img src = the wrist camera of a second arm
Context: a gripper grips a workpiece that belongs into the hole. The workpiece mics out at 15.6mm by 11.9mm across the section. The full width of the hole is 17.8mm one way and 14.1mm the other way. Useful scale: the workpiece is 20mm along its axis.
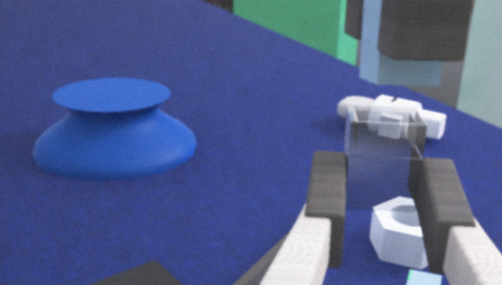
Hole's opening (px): (385, 113)
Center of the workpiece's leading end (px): (398, 81)
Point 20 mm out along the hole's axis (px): (391, 49)
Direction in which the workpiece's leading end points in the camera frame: [-0.06, 0.96, 0.28]
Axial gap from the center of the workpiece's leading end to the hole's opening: 19 mm
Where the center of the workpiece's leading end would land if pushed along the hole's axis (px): (391, 156)

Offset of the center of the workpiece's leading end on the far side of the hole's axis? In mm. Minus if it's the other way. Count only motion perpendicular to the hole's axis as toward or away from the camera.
-37

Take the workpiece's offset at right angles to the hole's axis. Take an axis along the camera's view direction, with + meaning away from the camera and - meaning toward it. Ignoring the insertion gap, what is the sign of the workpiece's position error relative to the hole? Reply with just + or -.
-

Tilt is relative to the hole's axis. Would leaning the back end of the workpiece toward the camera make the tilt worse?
No

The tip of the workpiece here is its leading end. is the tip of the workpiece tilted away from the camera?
no

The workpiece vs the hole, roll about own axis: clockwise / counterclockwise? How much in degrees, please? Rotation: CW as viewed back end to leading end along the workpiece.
Counterclockwise, 15°
